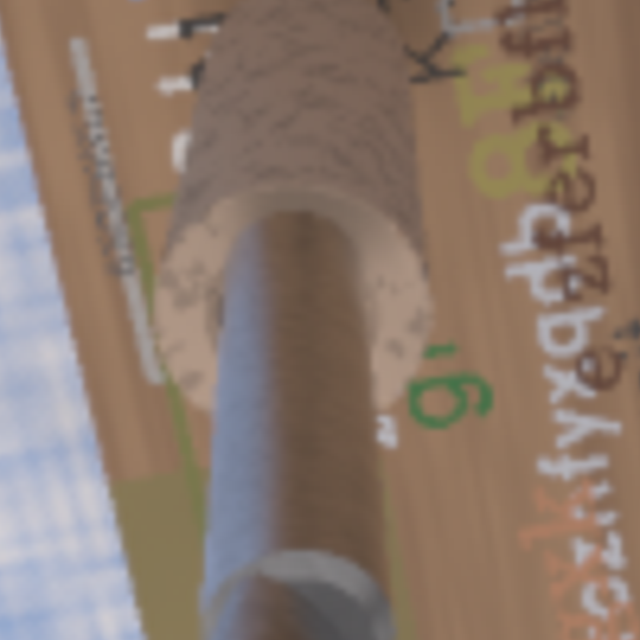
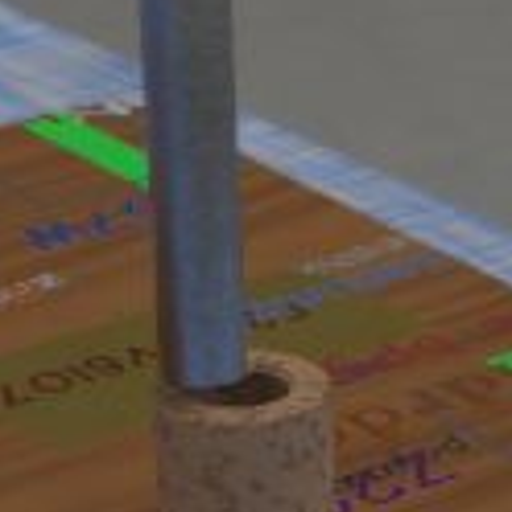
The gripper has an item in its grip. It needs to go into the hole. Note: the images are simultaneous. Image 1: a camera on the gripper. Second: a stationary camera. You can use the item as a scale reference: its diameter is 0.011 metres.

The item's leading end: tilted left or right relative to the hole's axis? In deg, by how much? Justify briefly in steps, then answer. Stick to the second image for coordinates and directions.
Leading end at [204, 378]
30 mm back along its center line: [192, 157]
If it were straight, that would be at [188, 160]
The difference has a component of 4.2 px right
At about 8.32 px/mm, that's 4.2 / 8.32 = 0.5 mm
Its rear end leans asin(0.5 / 30) = 1° that way, so its leading end points left
=> Left, 1°
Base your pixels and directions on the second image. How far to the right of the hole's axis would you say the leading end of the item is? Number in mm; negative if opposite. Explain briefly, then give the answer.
Leading end at [204, 378], hole at [240, 384]
Gap along the axis ≈ 1.9 mm
Pushed straight in, it lands at [205, 392]
Its miss has a component of 35.0 px left
Scale that way ≈ 8.04 px/mm
Offset = 35.0 / 8.04 = 4.4 mm
=> -4.4
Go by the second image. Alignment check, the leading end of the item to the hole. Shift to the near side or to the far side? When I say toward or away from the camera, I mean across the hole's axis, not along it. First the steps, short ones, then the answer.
The second image: leading end at [204, 378], hole at [240, 384]
The first image: leading end at [293, 270], hole at [292, 316]
Let g be the gap along the axis, d the offset away from the second image's camera, and s the offset to the right in the second image
s ≈ -4.4 mm
In the second image it looks 1.0 mm out along the axis: 0.91 g + 0.42 d = 1.0
In the first image it looks -0.1 mm across the axis (right is positive): 0.95 d - 0.32 s = -0.1
Solving: g = 1.8 mm, d = -1.6 mm
=> Far side
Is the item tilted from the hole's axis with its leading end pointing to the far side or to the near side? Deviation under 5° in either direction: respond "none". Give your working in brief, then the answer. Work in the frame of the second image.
Leading end at [204, 378]
30 mm back along its center line: [192, 157]
If it were straight, that would be at [188, 160]
The difference has a component of 3.0 px to the far side
At about 2.91 px/mm, that's 3.0 / 2.91 = 1.0 mm
Its rear end leans asin(1.0 / 30) = 2° that way, so its leading end points to the near side
=> none
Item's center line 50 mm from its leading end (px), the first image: [297, 596]
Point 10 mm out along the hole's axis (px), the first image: [289, 365]
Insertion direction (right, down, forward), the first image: [-0.05, -0.31, 0.95]
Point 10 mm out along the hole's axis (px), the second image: [235, 314]
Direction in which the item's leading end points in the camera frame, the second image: [-0.06, 0.91, 0.41]
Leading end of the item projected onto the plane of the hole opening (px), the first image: [294, 262]
